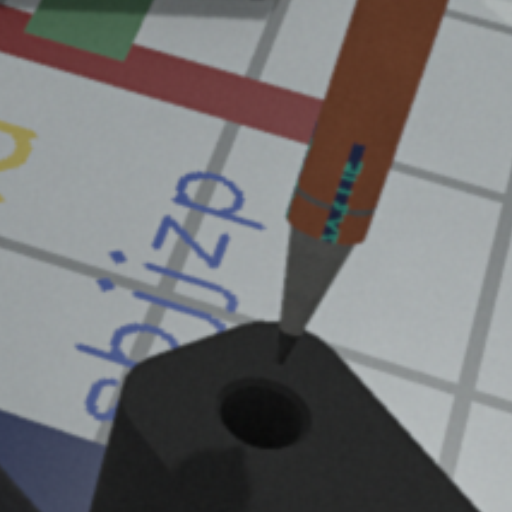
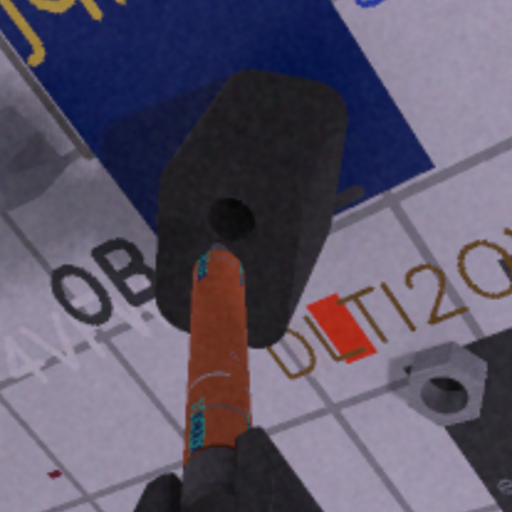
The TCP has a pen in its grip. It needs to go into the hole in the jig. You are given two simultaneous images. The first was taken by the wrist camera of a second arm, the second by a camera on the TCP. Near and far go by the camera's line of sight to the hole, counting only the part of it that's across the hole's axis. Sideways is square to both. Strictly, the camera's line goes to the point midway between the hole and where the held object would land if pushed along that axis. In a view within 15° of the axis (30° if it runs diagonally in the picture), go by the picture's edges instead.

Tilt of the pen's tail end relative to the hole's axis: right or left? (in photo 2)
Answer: Right

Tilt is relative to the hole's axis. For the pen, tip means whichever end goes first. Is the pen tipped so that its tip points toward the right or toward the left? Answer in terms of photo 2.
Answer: Its tip points toward the left.

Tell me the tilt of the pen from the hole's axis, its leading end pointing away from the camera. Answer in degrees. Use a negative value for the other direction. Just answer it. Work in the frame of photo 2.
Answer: 18.9
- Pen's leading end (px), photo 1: (279,362)
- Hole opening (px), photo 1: (263,413)
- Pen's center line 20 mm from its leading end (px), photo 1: (328,217)
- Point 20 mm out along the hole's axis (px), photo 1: (301,303)
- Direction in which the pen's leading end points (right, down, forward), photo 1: [-0.19, 0.88, 0.44]
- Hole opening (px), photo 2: (230,221)
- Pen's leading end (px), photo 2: (218,241)
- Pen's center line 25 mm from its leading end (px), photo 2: (218,285)
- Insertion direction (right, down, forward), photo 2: [0.30, -0.59, 0.75]
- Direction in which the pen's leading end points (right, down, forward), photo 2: [0.00, -0.43, 0.90]
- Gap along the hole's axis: 9.1 mm
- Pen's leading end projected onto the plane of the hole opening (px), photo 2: (230,220)
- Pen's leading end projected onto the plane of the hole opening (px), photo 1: (262,411)

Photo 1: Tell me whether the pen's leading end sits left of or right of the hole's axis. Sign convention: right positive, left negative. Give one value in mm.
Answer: -0.2
